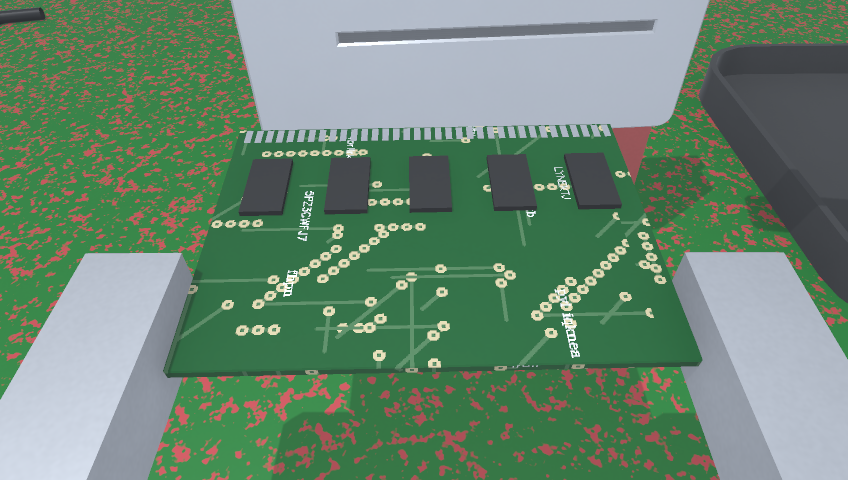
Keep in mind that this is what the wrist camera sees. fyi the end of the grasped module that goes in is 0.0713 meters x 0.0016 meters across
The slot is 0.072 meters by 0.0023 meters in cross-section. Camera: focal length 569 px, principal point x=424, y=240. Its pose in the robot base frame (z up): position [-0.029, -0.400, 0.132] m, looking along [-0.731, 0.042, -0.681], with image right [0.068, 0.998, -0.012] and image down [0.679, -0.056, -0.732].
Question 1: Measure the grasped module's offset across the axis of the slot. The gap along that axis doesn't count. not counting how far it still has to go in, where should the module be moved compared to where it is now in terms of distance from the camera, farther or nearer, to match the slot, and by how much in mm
nearer, 0.9 mm

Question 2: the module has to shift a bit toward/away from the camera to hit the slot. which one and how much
toward, 0.9 mm

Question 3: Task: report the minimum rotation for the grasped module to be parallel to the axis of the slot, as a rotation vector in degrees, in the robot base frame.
[0, -5, 3]

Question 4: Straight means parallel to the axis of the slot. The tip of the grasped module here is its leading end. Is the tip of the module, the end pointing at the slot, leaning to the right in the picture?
Yes

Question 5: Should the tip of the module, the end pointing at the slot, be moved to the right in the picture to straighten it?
No

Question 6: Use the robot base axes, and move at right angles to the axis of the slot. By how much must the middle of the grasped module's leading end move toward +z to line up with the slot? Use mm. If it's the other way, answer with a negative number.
6.0

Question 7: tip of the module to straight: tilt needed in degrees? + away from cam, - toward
+4°

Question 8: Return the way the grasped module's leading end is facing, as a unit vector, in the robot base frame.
[-1.00, 0.05, 0.09]

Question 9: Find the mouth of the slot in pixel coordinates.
x=498, y=32

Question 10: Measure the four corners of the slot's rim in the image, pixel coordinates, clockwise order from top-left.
x=341, y=34, x=652, y=21, x=649, y=31, x=342, y=44

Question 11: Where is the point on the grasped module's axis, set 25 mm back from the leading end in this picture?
x=428, y=223

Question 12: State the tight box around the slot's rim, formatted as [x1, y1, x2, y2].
[341, 21, 652, 44]

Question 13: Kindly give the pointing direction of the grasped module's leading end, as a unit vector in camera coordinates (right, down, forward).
[-0.02, -0.74, 0.67]

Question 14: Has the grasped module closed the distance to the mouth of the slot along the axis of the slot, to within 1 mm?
No

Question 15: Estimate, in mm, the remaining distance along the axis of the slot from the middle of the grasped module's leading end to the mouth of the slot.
29.6 mm

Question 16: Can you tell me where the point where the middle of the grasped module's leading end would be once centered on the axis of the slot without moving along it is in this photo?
x=523, y=97

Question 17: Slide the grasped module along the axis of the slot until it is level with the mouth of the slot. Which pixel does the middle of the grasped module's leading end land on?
x=416, y=61
